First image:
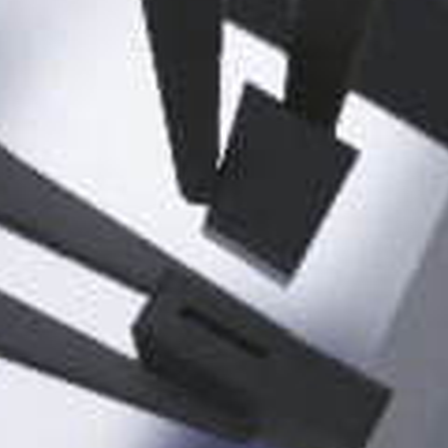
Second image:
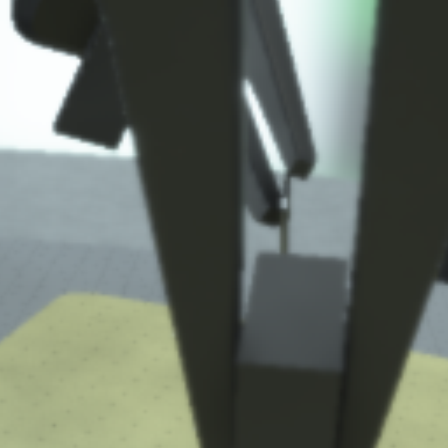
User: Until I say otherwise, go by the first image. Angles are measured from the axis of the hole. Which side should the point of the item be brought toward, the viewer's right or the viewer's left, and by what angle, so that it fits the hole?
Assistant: The viewer's right, 7°

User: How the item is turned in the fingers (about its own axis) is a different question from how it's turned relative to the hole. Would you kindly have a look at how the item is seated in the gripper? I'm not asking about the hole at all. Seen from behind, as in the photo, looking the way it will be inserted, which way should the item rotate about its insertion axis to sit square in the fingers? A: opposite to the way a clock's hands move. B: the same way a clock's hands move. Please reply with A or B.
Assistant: A

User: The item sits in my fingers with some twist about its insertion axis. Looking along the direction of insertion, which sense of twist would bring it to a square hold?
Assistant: Counterclockwise

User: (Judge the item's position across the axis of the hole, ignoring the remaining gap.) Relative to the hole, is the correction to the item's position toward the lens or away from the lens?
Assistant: Toward the lens

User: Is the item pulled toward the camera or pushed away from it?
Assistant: pushed

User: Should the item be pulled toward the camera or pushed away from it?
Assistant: pulled

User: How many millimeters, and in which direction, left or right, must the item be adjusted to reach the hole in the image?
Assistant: 2.6 mm, left

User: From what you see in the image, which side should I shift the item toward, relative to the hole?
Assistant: The left

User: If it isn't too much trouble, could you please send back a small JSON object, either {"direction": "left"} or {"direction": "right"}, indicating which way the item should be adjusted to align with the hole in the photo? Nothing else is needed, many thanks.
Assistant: {"direction": "left"}
